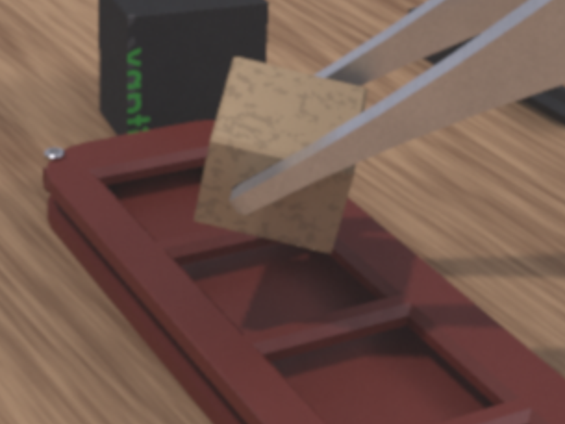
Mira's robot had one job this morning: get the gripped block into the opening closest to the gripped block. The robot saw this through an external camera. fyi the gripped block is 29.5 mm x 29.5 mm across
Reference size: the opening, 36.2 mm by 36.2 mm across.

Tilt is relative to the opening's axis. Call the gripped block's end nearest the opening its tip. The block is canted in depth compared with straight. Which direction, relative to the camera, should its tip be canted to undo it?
Toward the camera
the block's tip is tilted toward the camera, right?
no
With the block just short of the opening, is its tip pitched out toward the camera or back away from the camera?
Back away from the camera
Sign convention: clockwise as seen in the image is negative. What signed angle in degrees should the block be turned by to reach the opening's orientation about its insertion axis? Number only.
35
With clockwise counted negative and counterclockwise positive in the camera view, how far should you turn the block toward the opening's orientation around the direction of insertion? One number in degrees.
+35°
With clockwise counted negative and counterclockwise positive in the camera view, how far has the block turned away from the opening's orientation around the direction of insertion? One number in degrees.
-35°
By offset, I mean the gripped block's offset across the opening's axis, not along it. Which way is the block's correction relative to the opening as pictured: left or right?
Right
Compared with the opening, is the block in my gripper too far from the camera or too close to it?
It's too close to the camera.
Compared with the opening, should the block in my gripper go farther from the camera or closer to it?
It should go farther from the camera.
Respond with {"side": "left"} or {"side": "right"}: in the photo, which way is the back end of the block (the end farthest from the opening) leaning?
{"side": "right"}
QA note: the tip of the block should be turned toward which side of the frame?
Right
